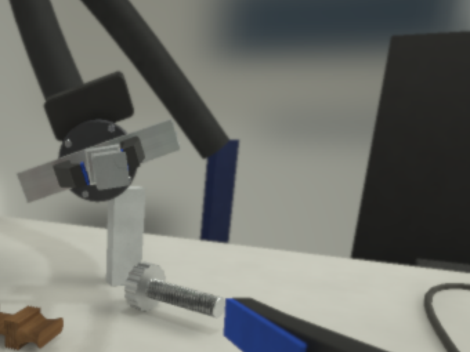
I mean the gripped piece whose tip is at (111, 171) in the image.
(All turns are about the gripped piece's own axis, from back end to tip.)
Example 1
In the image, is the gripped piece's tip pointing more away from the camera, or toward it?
Toward
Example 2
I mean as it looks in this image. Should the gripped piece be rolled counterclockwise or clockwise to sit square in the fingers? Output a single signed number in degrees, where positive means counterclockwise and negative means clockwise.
10
